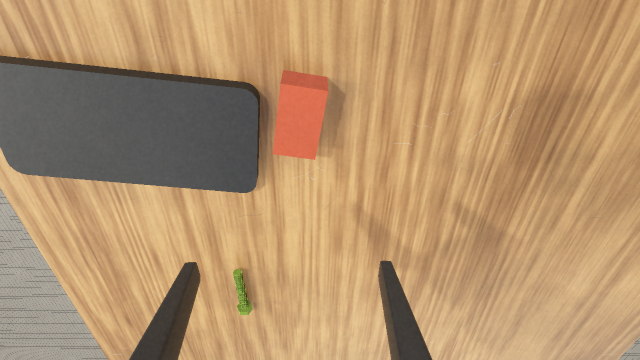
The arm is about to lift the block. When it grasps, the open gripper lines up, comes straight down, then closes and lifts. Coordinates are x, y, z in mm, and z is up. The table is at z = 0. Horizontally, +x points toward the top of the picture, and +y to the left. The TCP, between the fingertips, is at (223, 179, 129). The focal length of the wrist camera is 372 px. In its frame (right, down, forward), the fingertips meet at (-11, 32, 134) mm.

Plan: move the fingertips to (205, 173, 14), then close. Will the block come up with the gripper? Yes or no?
Yes

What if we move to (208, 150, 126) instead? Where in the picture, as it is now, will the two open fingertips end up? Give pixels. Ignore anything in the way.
(282, 288) and (448, 287)

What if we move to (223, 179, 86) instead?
(224, 194) and (367, 194)

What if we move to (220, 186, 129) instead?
(181, 275) and (359, 273)

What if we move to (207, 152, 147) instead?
(274, 339) and (460, 338)

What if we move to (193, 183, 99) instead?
(219, 261) and (357, 260)

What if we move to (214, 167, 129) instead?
(236, 285) and (409, 284)
